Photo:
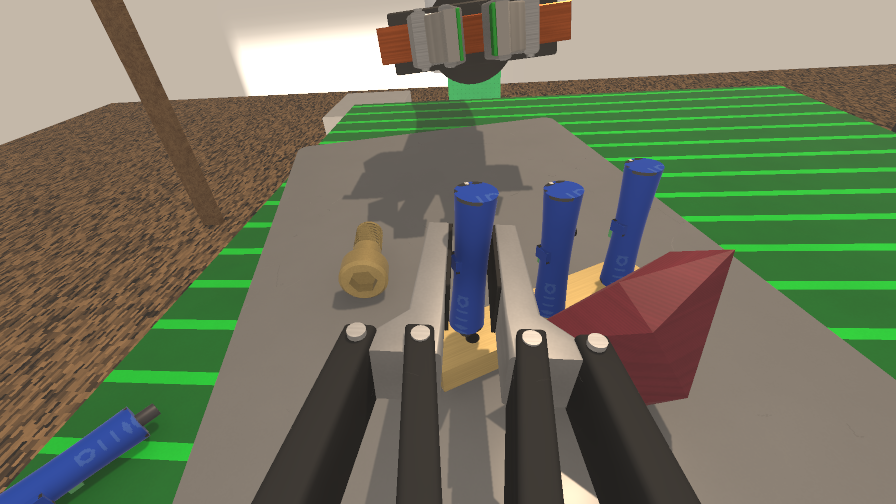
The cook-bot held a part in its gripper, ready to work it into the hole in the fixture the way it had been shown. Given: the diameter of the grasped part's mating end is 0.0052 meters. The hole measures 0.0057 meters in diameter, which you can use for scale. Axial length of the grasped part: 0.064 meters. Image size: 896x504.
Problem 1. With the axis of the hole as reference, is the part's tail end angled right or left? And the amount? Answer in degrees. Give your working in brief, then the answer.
Leading end at [465, 332]
50 mm back along its center line: [473, 229]
If it were straight, that would be at [460, 229]
The difference has a component of 12.4 px right
At about 3.0 px/mm, that's 12.4 / 3.0 = 4.1 mm
Its tail end leans asin(4.1 / 50) = 5° that way, so its leading end points left
Answer: right, 5°
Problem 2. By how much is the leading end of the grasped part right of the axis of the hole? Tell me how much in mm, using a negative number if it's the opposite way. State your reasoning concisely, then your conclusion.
Leading end at [465, 332], hole at [472, 337]
Gap along the axis ≈ 3.2 mm
Pushed straight in, it lands at [466, 337]
Its miss has a component of 6.6 px left
Scale that way ≈ 2.42 px/mm
Offset = 6.6 / 2.42 = 2.7 mm
Answer: -2.7
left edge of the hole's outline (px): [465, 337]
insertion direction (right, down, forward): [0.07, 0.80, 0.59]
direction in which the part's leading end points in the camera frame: [-0.02, 0.80, 0.60]
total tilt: 5°
